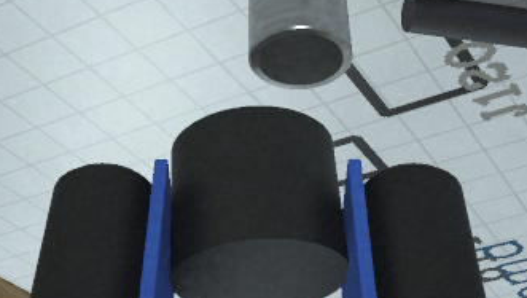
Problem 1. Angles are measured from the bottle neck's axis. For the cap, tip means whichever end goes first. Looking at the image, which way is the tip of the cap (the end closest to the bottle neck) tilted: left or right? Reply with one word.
left
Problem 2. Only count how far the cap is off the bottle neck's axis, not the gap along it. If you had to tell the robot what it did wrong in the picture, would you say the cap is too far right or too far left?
I'd say it's too far left.
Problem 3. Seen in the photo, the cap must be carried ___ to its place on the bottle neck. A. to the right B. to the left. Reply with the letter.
A
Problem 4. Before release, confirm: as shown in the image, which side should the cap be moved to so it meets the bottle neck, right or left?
Right
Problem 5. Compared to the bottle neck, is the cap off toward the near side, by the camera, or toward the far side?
Toward the far side, 6.2 mm.
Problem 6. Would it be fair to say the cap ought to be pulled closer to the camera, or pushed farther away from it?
pulled
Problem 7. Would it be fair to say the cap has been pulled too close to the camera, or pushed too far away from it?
pushed
